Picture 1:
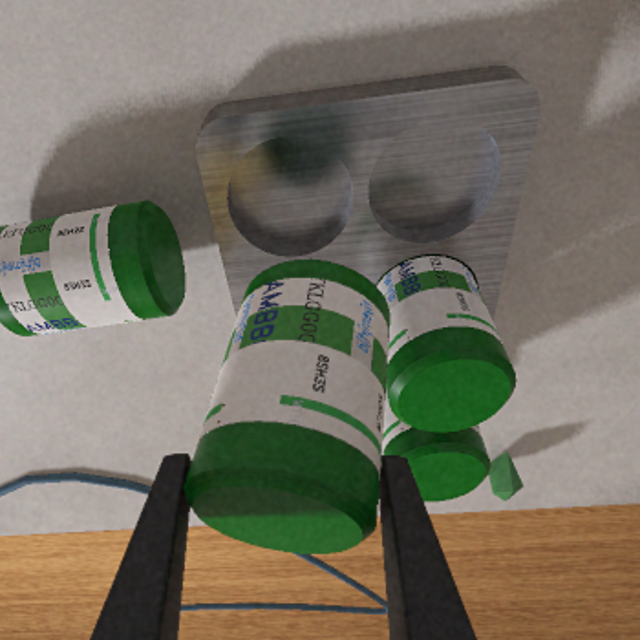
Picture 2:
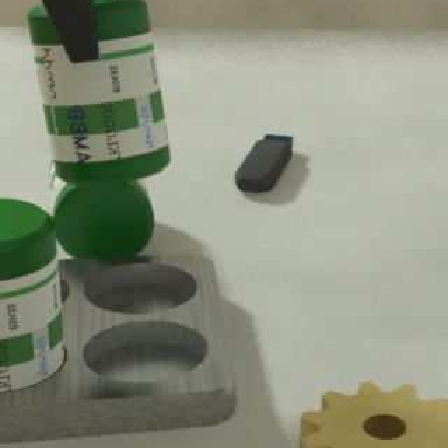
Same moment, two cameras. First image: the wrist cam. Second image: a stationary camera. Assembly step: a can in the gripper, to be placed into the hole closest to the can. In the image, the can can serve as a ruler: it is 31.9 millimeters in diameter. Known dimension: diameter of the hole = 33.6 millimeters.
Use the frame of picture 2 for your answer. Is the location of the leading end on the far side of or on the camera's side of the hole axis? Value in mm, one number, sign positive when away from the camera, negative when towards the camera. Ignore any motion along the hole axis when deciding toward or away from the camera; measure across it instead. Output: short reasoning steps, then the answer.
Picture 2: leading end at x=115, y=173, hole at x=141, y=287
Picture 1: leading end at x=316, y=310, hole at x=290, y=201
Let g be the gap along the axis, d the offset away from picture 2's camera, and s the offset to the right in picture 2
s ≈ -6.1 mm
In picture 2 it looks 32.6 mm out along the axis: 0.89 g + 0.46 d = 32.6
In picture 1 it looks 5.6 mm across the axis (right is positive): -0.99 d - 0.11 s = 5.6
Solving: g = 39.2 mm, d = -5.0 mm
=> -5.0

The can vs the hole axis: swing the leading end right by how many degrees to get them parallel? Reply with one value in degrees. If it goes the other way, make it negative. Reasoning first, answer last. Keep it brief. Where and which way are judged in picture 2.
Leading end at x=115, y=173
30 mm back along its center line: x=97, y=68
If it were straight, that would be at x=110, y=71
The difference has a component of 13.5 px left
At about 3.79 px/mm, that's 13.5 / 3.79 = 3.6 mm
Its rear end leans asin(3.6 / 30) = 7° that way, so its leading end points right
=> -7

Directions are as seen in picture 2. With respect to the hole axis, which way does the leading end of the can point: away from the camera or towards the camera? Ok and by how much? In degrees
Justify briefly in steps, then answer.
If it were straight, the can would be seen about 68° from end-on
It's seen about 79° from end-on
Its rear end leans 79 - 68 = 11° away from the camera, so its leading end points towards the camera
=> towards, 11°
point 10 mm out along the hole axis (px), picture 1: x=290, y=220
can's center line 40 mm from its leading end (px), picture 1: x=284, y=477
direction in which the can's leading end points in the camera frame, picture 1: [0.17, -0.80, 0.58]
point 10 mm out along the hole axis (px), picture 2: x=140, y=257
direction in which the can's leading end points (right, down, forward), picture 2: [0.08, 0.96, 0.28]
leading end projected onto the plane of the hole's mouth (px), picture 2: x=120, y=296
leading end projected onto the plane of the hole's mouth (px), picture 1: x=310, y=220

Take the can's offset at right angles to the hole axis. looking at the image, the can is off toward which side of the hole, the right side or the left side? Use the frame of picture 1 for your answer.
the right side
